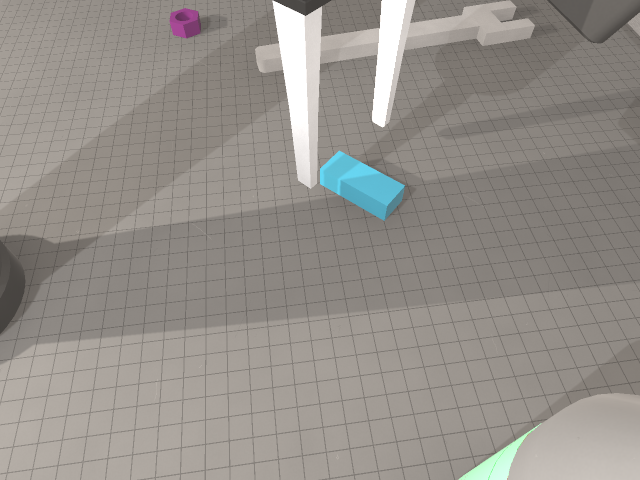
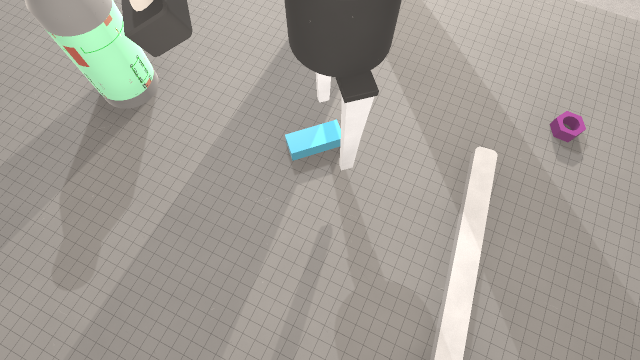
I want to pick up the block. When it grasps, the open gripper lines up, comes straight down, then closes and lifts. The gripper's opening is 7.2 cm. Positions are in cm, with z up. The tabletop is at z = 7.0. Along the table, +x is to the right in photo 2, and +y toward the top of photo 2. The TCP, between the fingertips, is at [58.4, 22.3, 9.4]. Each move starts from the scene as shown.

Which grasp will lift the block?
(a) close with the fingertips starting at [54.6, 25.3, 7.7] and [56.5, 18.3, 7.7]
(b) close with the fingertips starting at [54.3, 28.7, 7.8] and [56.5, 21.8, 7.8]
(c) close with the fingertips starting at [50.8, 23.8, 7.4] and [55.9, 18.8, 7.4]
(a)

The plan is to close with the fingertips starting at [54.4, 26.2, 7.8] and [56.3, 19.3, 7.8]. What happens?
It's held firmly, and lifts cleanly.

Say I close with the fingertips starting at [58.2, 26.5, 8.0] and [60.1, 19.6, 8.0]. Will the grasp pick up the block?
Yes

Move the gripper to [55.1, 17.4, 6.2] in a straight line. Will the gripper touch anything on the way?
Yes

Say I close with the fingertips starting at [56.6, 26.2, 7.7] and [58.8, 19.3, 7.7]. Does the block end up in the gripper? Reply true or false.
true

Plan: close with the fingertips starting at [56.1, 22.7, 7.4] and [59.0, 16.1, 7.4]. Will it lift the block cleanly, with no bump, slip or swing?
No

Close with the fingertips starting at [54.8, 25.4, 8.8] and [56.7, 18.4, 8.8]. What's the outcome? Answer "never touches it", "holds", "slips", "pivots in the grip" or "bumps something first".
never touches it

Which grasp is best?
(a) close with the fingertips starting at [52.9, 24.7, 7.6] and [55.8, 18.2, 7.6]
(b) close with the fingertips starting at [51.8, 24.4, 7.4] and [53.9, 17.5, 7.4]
(a)
